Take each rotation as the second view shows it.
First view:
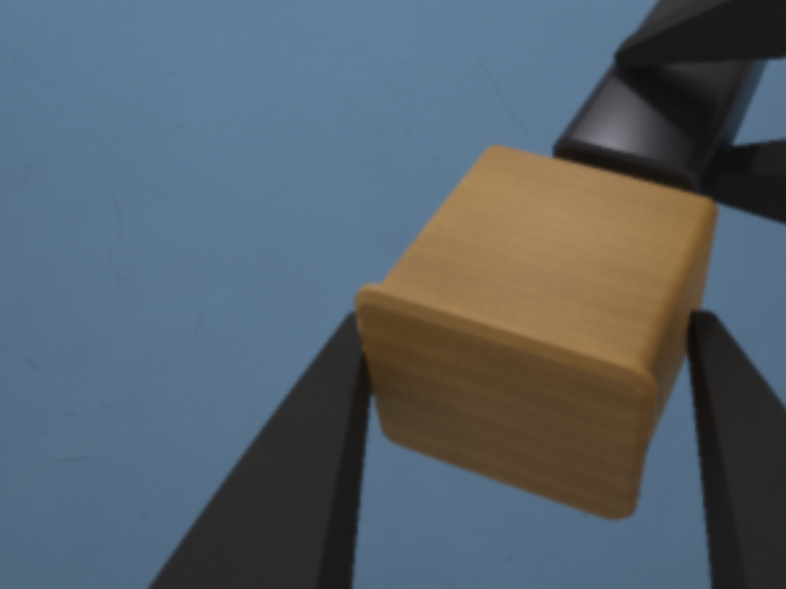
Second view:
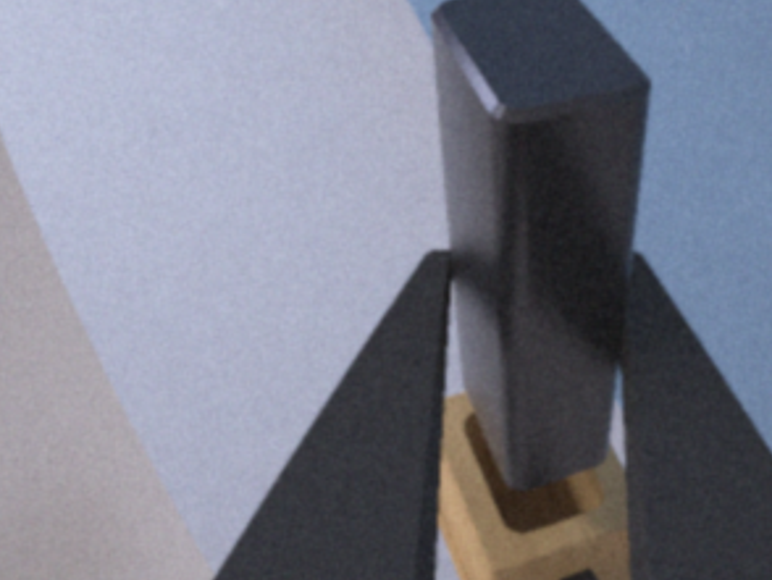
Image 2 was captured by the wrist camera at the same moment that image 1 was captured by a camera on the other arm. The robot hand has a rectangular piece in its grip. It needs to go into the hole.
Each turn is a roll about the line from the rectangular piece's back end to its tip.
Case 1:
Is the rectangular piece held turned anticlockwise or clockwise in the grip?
anticlockwise
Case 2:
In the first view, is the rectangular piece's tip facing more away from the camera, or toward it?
toward
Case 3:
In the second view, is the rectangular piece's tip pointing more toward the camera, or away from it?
away
